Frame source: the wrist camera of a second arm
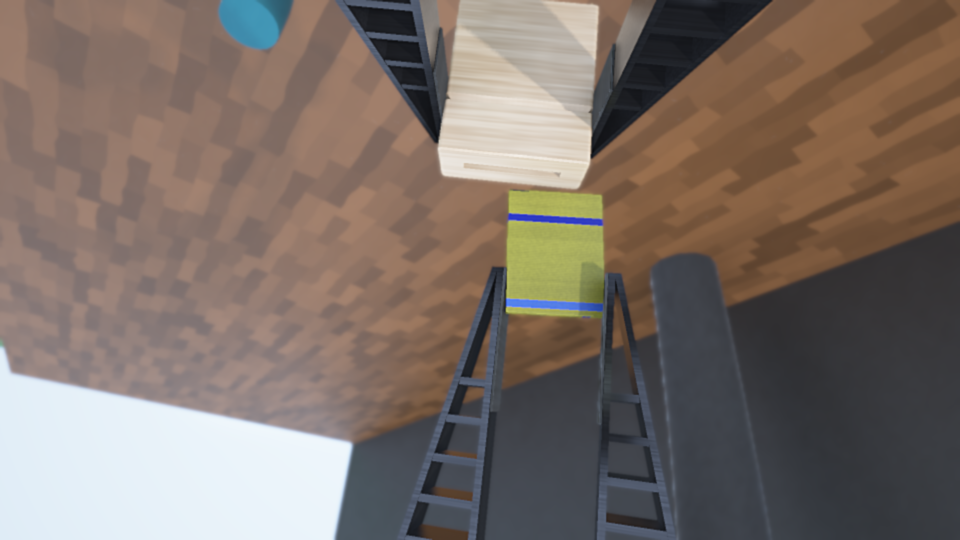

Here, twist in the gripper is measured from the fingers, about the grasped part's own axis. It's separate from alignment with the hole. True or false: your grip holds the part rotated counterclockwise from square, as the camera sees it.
False
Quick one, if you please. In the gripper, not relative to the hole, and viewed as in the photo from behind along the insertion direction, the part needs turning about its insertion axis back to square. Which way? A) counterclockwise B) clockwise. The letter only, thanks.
A
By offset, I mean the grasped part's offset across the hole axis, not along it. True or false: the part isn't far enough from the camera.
False
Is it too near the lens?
No
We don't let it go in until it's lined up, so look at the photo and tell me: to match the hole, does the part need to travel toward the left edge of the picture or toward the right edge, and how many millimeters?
Toward the left edge, 11.6 mm
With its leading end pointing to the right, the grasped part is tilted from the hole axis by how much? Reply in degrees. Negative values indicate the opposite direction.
-4
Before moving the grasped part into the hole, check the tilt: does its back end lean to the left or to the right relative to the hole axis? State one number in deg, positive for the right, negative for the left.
4
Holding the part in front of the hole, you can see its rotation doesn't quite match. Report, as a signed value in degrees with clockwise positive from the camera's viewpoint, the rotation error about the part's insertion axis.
+4 degrees
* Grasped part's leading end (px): (555, 193)
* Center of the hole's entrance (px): (511, 170)
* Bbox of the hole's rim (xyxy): [463, 162, 561, 177]
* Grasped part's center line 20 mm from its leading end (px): (555, 267)
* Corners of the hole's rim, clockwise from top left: (463, 162), (561, 172), (559, 177), (463, 168)
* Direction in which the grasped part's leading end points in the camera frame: [0.04, -0.96, 0.27]
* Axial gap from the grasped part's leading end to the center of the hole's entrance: 3.7 mm
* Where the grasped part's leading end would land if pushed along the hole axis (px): (556, 180)
